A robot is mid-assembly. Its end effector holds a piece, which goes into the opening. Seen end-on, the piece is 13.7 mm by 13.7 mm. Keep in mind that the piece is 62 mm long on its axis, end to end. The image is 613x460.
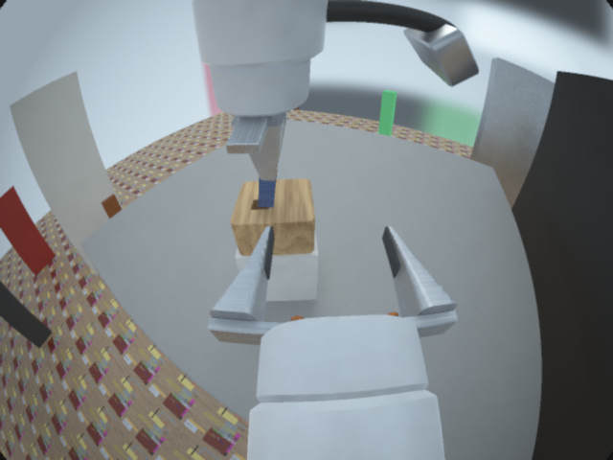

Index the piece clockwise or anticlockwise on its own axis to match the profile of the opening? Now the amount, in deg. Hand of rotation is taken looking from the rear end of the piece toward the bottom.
Can't tell exactly from this view: somewhere between 21° clockwise and 7° anticlockwise. I'd look again from closer, or from another side.

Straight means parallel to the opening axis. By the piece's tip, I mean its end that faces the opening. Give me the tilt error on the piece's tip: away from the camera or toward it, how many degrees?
Away from the camera, 8°

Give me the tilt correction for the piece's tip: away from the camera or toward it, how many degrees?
Toward the camera, 8°

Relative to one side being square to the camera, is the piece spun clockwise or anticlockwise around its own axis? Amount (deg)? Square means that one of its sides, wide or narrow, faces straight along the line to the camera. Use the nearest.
Unclear from this view: probably between 12° clockwise and 16° anticlockwise. I'd look again from closer, or from another side.

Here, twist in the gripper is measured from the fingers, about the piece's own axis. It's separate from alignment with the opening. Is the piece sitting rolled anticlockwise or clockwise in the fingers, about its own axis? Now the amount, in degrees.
Unclear from this view: probably between 13° clockwise and 15° anticlockwise. A closer look or another angle would help.

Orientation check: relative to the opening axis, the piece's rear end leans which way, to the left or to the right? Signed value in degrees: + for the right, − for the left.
8

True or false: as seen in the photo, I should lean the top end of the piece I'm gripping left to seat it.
True

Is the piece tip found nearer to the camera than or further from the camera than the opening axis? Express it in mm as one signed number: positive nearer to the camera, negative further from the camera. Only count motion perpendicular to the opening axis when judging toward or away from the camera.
1.5

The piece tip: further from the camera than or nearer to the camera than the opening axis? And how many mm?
nearer, 1.5 mm

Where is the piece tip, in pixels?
(266, 202)

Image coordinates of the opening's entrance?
(260, 204)

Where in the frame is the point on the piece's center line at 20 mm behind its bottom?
(267, 184)

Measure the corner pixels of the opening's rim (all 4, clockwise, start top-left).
(253, 199), (269, 198), (268, 208), (251, 209)

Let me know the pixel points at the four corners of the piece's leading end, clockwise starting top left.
(259, 197), (273, 197), (273, 207), (258, 206)

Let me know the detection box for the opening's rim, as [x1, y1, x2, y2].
[251, 198, 269, 209]

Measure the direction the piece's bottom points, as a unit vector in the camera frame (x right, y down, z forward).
[-0.16, 0.67, 0.72]

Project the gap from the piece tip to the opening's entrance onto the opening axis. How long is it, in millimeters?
1.9 mm

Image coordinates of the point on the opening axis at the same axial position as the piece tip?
(260, 202)

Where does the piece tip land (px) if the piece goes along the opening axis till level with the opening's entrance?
(266, 204)
